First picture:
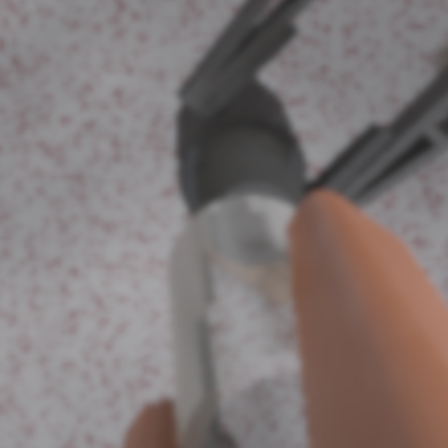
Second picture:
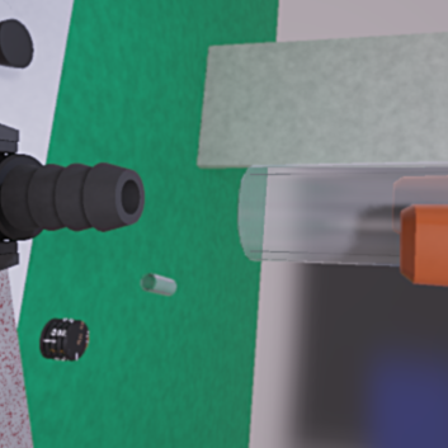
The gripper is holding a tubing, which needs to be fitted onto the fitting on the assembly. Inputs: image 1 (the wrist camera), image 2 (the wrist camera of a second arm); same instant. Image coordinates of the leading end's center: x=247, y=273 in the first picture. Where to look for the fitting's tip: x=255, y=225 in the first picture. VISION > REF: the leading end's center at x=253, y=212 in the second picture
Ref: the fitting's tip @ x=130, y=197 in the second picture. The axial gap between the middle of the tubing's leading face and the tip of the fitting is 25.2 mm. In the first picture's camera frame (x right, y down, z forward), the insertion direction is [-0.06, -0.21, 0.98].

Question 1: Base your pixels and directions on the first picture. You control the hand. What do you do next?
Move the tubing 2.2 mm to the right and 2.2 mm away from the viewer. Then slide it straight on.
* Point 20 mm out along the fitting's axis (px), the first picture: x=267, y=273
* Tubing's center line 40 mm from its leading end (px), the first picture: x=282, y=415
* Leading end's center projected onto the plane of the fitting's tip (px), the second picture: x=132, y=211
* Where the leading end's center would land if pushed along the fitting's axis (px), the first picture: x=235, y=212
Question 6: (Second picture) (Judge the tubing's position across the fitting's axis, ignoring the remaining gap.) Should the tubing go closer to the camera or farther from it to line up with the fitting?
Closer
